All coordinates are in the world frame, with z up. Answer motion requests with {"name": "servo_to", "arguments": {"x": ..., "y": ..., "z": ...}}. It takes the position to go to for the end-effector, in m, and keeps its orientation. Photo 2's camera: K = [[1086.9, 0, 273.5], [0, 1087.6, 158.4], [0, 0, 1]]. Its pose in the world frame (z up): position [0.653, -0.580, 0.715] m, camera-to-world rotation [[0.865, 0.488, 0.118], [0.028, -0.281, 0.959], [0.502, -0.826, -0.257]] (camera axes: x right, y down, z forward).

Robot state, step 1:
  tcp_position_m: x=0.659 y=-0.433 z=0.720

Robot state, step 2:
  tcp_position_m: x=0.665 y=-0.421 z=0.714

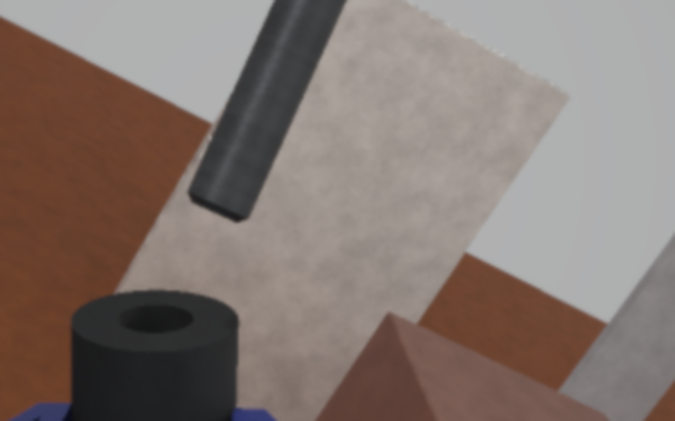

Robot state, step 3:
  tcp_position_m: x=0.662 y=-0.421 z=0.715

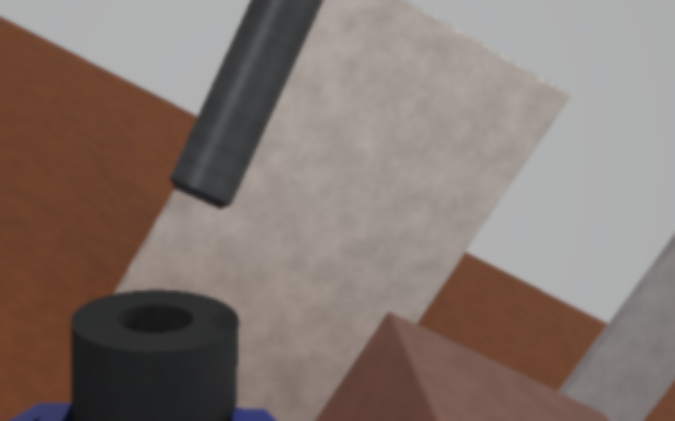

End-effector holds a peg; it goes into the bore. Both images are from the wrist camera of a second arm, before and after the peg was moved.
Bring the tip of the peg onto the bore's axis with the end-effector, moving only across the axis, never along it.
{"name": "servo_to", "arguments": {"x": 0.657, "y": -0.413, "z": 0.712}}

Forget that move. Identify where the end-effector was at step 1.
x=0.659 y=-0.433 z=0.720

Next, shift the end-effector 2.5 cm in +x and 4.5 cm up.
{"name": "servo_to", "arguments": {"x": 0.687, "y": -0.421, "z": 0.760}}
